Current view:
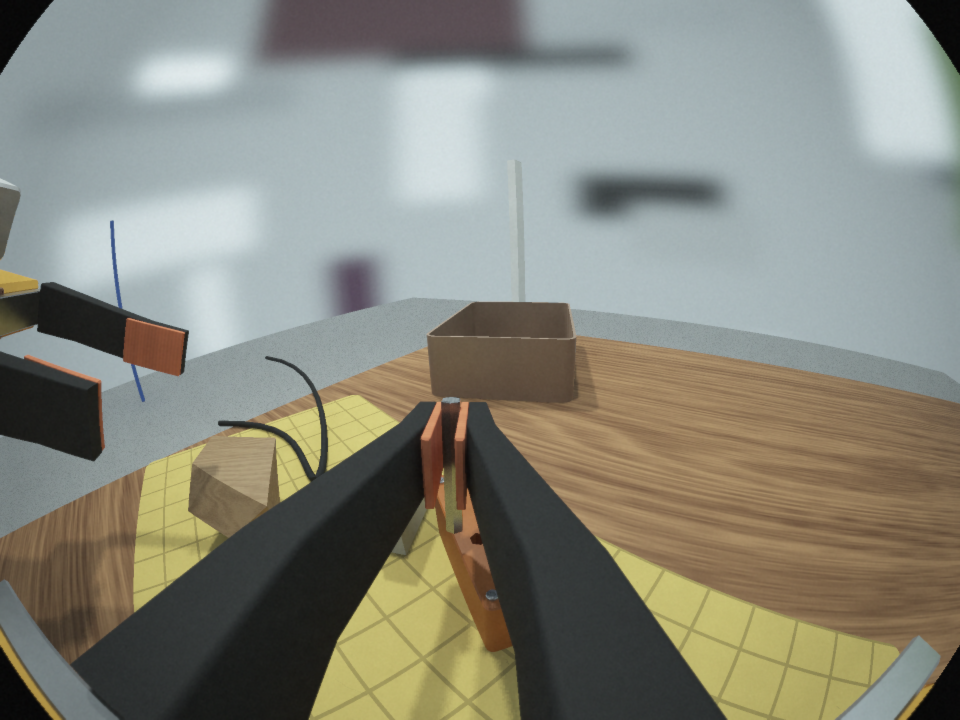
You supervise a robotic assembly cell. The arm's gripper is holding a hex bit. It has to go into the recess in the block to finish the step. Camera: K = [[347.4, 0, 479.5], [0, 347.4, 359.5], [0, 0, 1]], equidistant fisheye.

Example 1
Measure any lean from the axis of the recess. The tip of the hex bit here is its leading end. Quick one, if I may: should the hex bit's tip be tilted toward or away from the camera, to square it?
Away
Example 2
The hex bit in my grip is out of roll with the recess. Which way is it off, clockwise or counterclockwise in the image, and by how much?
Clockwise, by 19°.
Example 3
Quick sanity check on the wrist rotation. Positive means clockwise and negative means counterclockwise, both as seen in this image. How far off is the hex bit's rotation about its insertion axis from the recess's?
19°
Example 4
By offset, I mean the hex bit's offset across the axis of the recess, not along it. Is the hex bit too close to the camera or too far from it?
Too close
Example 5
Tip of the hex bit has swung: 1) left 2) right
1
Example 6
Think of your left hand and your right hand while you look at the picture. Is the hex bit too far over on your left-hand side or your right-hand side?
It's too far over on the left-hand side.
